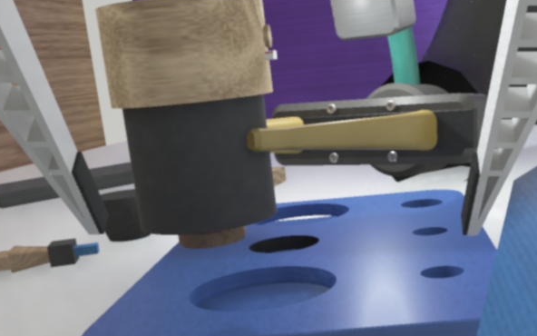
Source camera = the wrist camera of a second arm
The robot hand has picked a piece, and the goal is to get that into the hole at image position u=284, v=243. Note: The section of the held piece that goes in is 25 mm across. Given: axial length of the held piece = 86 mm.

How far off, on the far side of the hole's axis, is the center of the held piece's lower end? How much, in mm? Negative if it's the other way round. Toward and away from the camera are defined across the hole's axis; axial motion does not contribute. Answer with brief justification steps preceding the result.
Tip at [213, 240], hole at [284, 243]
Gap along the axis ≈ 0.2 mm
Pushed straight in, it lands at [213, 240]
Its miss has a component of 12.0 px away from the camera
Scale that way ≈ 0.6 px/mm
Offset = 12.0 / 0.6 = 20.0 mm
=> 20.0
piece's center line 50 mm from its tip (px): [194, 106]
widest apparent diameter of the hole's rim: 71 px
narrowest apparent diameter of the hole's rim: 16 px
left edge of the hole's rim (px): [248, 248]
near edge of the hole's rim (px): [287, 251]
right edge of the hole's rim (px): [319, 239]
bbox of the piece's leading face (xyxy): [181, 232, 244, 248]
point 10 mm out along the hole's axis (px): [281, 216]
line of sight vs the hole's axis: 77°
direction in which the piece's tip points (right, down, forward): [0.09, 0.97, 0.22]
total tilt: 0°
